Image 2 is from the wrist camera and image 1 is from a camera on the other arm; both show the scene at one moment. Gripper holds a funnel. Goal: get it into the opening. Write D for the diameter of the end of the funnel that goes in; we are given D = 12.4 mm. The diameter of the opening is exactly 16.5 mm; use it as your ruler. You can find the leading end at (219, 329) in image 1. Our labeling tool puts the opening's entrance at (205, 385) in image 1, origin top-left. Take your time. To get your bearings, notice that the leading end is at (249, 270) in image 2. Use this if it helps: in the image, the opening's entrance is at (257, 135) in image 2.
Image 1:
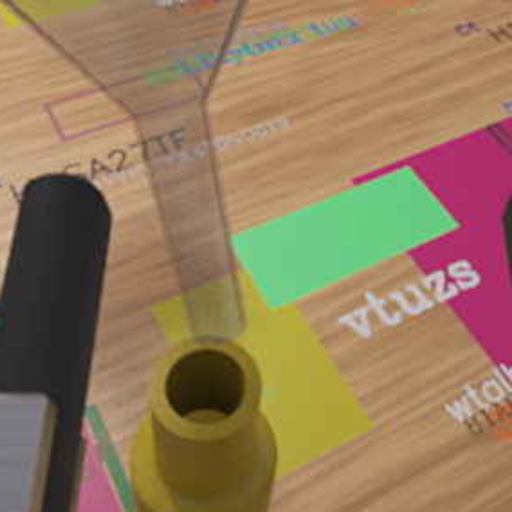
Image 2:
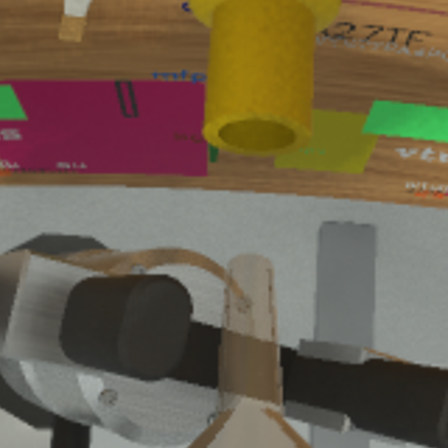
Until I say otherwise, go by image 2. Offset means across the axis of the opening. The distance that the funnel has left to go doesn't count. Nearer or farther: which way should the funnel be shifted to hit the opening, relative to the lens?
Nearer
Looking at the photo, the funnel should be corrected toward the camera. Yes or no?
Yes
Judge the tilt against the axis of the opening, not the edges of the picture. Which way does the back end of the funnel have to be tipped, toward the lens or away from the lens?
Away from the lens
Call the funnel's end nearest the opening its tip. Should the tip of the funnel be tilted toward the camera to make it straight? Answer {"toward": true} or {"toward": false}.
{"toward": true}
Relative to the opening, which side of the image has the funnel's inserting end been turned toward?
Left
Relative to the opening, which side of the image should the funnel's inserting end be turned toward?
Right
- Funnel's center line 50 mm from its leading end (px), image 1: (155, 51)
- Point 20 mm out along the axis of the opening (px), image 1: (207, 334)
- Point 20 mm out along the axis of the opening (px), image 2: (252, 223)
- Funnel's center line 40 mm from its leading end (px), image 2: (249, 424)
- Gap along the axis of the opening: 28.9 mm
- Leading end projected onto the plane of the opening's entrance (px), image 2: (256, 144)
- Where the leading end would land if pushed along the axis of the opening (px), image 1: (216, 404)
